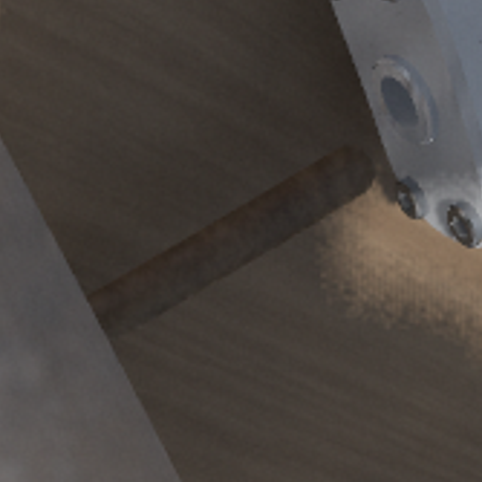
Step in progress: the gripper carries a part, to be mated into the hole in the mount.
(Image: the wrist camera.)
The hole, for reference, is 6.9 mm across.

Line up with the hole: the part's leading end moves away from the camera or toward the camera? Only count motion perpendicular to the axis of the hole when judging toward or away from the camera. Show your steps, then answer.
Tip at [370, 159], hole at [399, 103]
Gap along the axis ≈ 3.9 mm
Pushed straight in, it lands at [395, 144]
Its miss has a component of 23.5 px away from the camera
Scale that way ≈ 3.56 px/mm
Offset = 23.5 / 3.56 = 6.6 mm
Answer: Toward
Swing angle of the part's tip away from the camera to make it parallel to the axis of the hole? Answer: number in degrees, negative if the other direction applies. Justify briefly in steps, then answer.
If it were straight, the part would be seen about 67° from end-on
It's seen about 73° from end-on
Its back end leans 73 - 67 = 6° away from the camera, so its tip points toward the camera
Answer: 6
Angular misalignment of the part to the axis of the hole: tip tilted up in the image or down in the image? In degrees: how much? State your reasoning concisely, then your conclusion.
Tip at [370, 159]
30 mm back along its center line: [157, 285]
If it were straight, that would be at [155, 278]
The difference has a component of 7.7 px down in the image
At about 8.65 px/mm, that's 7.7 / 8.65 = 0.9 mm
Its back end leans asin(0.9 / 30) = 2° that way, so its tip points up in the image
Answer: 2 degrees up
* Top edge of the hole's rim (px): [384, 77]
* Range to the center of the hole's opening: 9.6 cm
